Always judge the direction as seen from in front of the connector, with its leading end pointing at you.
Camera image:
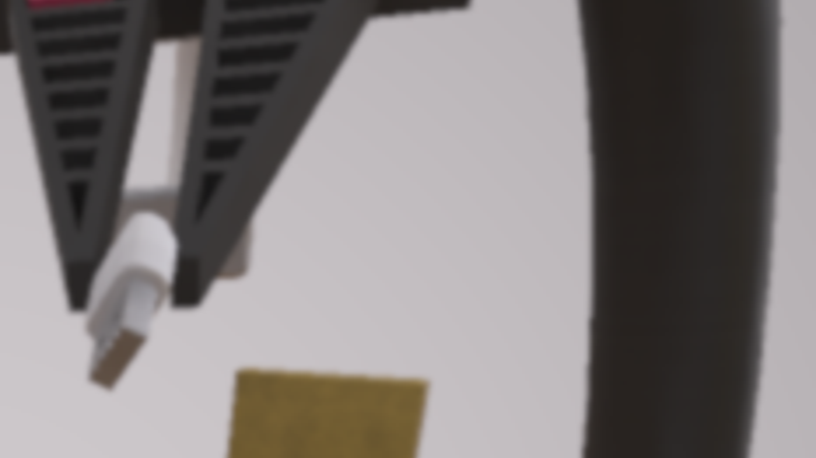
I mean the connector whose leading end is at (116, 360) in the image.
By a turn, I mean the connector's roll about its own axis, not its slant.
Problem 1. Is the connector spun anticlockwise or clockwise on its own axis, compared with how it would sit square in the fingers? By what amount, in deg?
clockwise, 32°

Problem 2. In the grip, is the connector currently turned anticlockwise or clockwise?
clockwise
